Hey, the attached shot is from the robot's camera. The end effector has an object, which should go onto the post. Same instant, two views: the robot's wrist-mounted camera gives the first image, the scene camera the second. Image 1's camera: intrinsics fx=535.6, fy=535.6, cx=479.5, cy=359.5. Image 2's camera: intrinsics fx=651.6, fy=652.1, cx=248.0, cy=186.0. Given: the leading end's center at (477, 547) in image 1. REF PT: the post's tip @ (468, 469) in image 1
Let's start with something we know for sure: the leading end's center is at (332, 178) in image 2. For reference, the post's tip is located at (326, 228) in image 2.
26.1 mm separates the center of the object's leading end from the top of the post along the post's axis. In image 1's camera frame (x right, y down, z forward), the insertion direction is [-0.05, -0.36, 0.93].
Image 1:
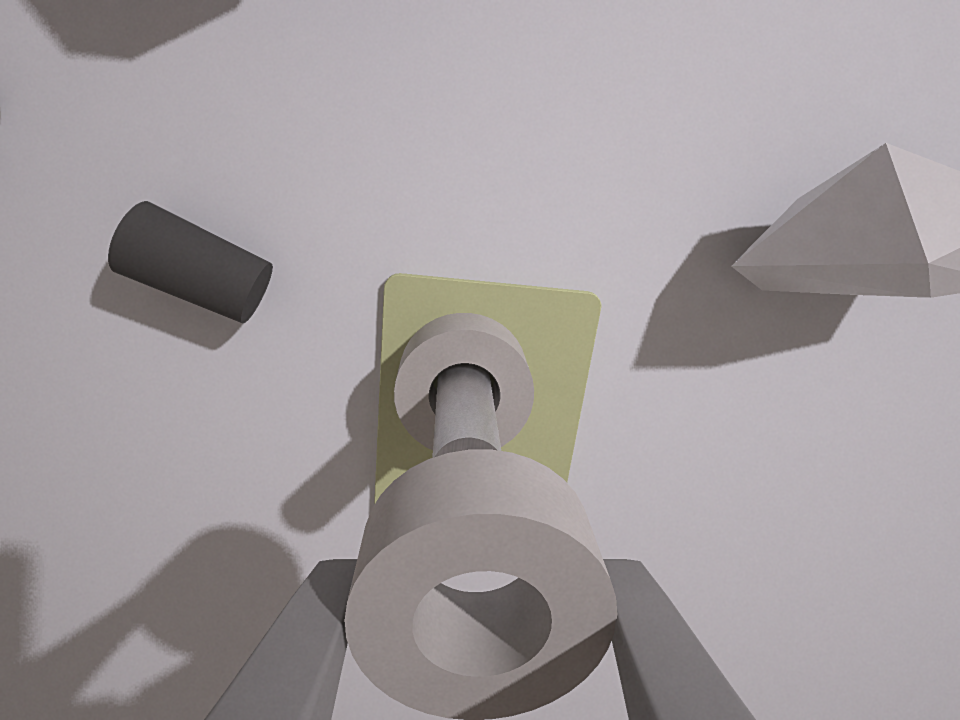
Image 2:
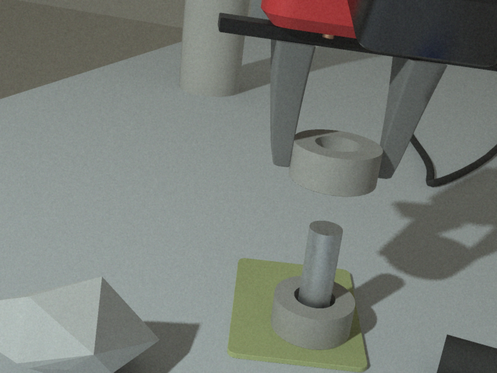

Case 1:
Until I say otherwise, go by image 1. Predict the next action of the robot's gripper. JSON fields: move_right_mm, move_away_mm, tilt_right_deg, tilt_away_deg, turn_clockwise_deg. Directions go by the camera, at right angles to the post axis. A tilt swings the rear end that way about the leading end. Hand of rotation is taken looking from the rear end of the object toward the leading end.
{"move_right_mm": -1.1, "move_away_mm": 0.0, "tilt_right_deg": 0, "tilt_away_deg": 0, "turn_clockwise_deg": 0}
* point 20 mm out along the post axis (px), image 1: (470, 525)
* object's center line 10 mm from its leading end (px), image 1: (480, 588)
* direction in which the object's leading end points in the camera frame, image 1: [-0.05, -0.36, 0.93]
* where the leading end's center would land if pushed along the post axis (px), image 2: (324, 227)
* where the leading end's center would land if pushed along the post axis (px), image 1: (472, 469)
